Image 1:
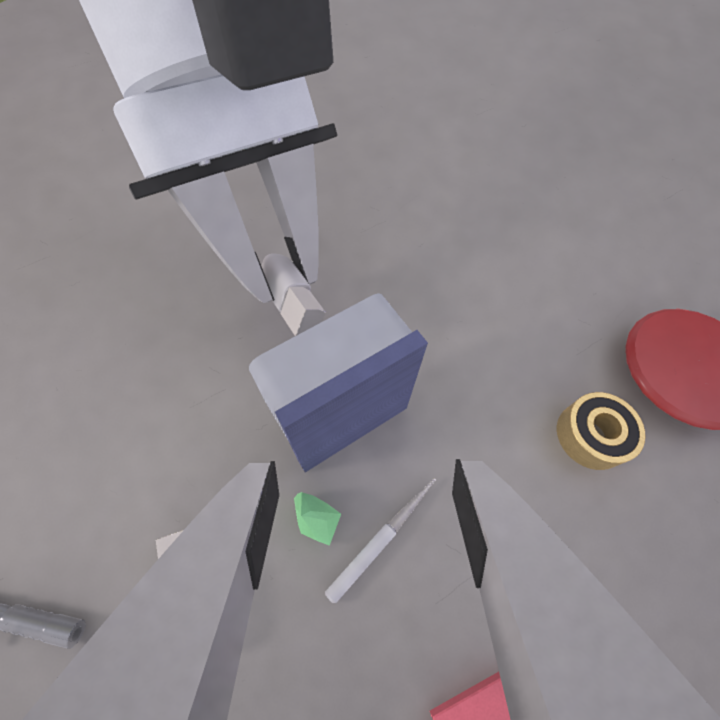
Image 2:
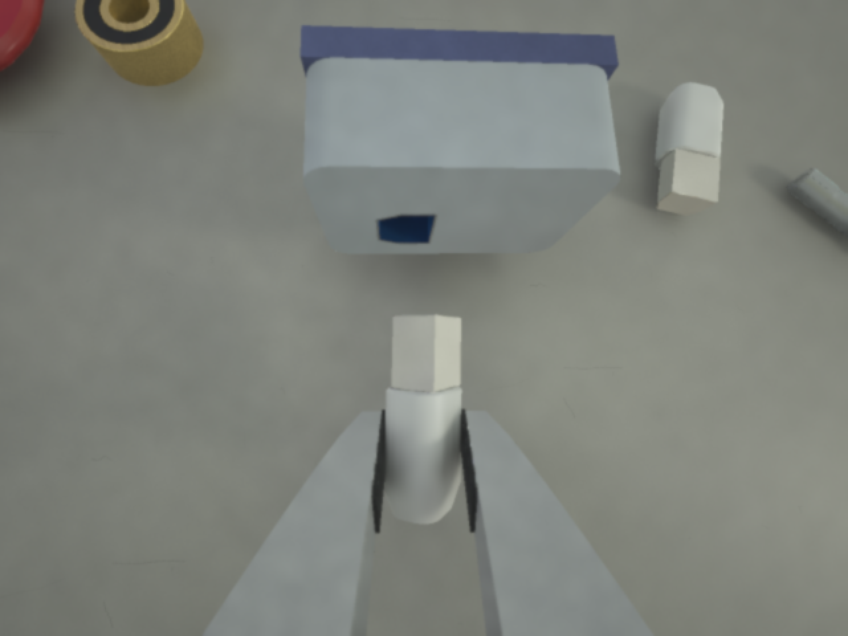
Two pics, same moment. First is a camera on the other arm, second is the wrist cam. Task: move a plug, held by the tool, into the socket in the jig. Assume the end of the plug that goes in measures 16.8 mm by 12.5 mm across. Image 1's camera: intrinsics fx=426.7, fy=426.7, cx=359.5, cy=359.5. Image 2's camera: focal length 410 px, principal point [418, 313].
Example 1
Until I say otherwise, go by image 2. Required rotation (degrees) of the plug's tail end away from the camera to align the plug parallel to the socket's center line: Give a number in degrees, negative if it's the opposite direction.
-9

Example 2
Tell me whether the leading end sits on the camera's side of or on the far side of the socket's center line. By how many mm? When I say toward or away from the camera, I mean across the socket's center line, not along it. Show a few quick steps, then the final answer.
Image 2: leading end at [426, 316], socket at [405, 230]
Image 1: leading end at [311, 322], socket at [343, 346]
Let g be the gap along the axis, d the offset away from image 2's camera, and s the offset to the right in image 2
s ≈ 4.6 mm
In image 2 it looks 21.4 mm out along the axis: 0.92 g + 0.39 d - 0.01 s = 21.4
In image 1 it looks 18.3 mm out along the axis: 0.91 g - 0.39 d + 0.13 s = 18.3
Solving: g = 21.4 mm, d = 4.5 mm
Final answer: far side, 4.5 mm

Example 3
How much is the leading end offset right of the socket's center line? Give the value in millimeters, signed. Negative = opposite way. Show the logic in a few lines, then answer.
Leading end at [426, 316], socket at [405, 230]
Gap along the axis ≈ 21.4 mm
Pushed straight in, it lands at [423, 236]
Its miss has a component of 17.9 px right
Scale that way ≈ 3.87 px/mm
Offset = 17.9 / 3.87 = 4.6 mm
Final answer: 4.6

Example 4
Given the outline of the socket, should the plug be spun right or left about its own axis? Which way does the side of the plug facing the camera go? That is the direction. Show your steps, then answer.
Across its leading end, its midline runs from [404, 316] to [449, 316]
Matched to the socket, that would run from [401, 315] to [450, 316]
So it's rolled about 30° left
Final answer: right

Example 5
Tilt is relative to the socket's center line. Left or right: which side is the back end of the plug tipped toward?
Left
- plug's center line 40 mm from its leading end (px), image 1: [277, 274]
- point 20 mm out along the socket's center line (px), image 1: [321, 315]
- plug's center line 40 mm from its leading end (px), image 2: [423, 477]
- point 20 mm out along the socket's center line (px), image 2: [407, 307]
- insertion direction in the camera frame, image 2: [-0.03, -0.98, 0.20]
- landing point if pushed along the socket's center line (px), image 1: [334, 355]

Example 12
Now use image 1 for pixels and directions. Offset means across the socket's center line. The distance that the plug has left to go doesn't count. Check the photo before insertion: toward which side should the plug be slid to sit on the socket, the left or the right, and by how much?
The right, 5.8 mm

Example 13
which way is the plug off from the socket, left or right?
left

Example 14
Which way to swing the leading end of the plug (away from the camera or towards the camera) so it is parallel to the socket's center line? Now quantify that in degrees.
away, 9 deg

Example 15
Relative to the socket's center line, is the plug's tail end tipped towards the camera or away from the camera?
away
